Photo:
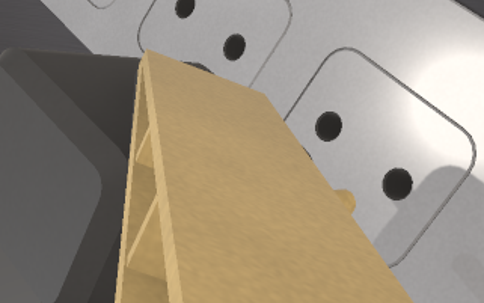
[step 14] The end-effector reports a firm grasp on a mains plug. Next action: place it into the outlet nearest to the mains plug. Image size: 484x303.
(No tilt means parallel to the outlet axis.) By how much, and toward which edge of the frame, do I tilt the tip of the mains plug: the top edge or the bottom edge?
9° toward the bottom edge
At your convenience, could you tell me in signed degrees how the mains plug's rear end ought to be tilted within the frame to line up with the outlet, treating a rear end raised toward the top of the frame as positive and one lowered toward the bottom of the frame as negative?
+9°
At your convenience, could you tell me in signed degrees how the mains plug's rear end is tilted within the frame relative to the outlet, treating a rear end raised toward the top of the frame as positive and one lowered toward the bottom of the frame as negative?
-9°
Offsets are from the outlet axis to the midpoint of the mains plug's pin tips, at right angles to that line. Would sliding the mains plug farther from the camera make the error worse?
No
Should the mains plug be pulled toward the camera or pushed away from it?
pushed
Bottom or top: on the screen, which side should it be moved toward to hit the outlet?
top
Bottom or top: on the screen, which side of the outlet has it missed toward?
bottom
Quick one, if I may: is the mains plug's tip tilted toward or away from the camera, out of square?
Toward
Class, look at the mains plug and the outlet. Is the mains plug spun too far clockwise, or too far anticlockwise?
anticlockwise
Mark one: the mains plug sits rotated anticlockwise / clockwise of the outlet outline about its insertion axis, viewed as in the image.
anticlockwise
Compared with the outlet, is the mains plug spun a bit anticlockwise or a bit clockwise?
anticlockwise
